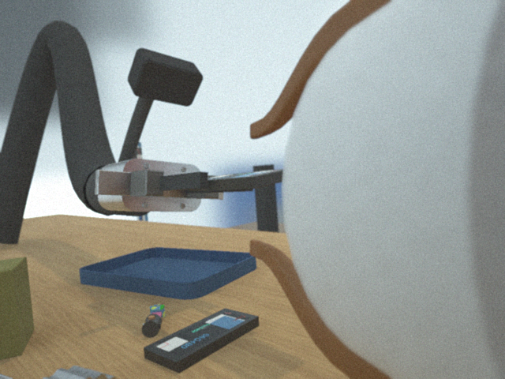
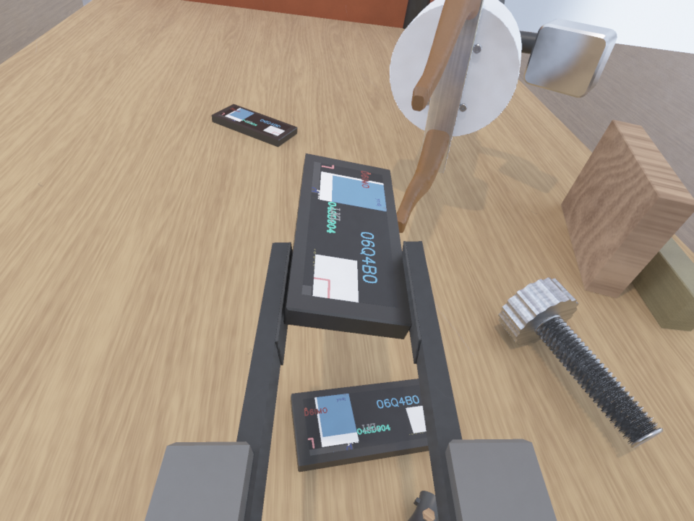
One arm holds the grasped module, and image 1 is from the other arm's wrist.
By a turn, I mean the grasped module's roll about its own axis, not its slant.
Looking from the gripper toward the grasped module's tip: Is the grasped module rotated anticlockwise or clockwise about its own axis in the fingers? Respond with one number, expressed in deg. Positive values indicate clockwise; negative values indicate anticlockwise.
13

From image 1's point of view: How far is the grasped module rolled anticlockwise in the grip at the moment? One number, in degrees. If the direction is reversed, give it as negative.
13

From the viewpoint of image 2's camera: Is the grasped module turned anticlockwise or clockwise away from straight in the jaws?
Clockwise

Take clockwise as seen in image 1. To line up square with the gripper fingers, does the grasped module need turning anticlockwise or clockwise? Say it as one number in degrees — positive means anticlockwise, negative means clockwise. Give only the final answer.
-13
